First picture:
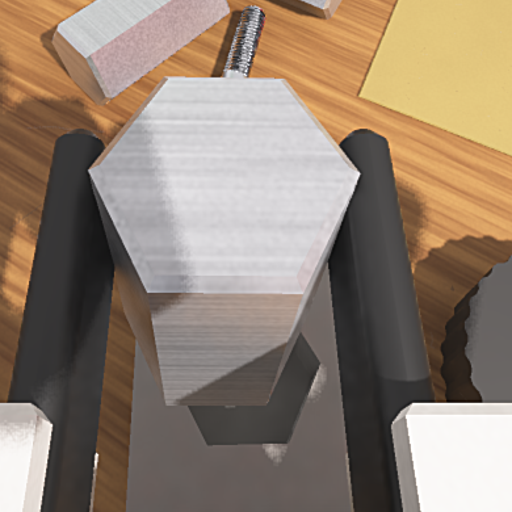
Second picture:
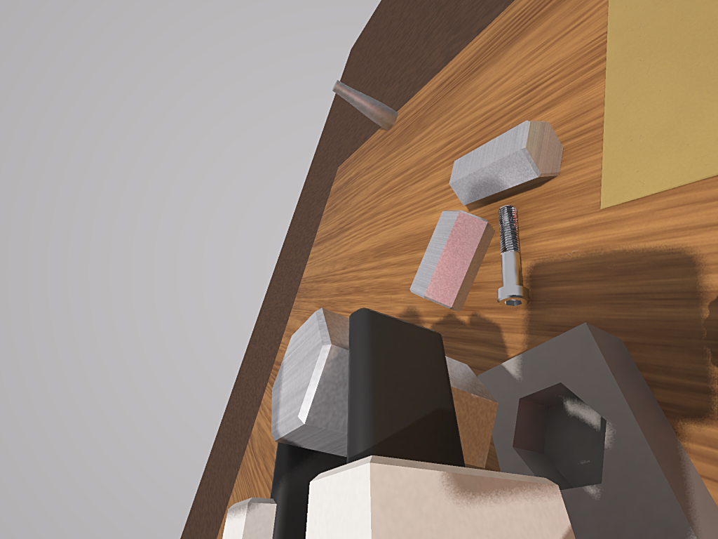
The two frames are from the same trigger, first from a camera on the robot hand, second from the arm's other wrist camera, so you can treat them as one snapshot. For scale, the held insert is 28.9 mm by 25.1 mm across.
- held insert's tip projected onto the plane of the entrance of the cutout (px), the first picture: (216, 363)
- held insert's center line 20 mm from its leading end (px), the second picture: (396, 401)
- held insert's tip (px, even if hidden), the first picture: (216, 316)
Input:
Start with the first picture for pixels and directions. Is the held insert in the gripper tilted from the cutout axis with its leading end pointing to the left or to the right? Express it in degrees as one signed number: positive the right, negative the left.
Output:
-1
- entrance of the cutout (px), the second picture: (554, 435)
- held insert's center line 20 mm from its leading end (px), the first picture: (219, 267)
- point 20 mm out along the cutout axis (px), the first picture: (248, 338)
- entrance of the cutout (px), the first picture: (244, 365)
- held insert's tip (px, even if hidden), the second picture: (457, 419)
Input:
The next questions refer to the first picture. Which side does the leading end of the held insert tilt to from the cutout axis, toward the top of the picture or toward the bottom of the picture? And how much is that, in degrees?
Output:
3 degrees down
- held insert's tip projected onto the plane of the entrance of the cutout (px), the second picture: (537, 438)
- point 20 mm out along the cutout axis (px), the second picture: (507, 423)
